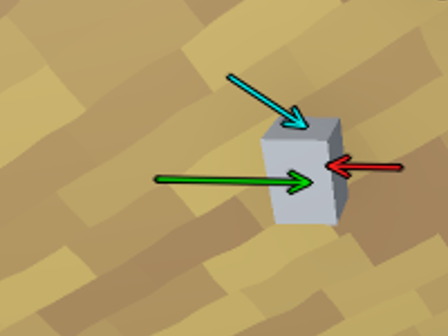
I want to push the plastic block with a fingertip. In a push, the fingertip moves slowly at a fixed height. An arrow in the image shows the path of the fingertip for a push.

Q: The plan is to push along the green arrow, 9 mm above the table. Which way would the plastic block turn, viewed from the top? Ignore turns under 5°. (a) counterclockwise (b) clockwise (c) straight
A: a
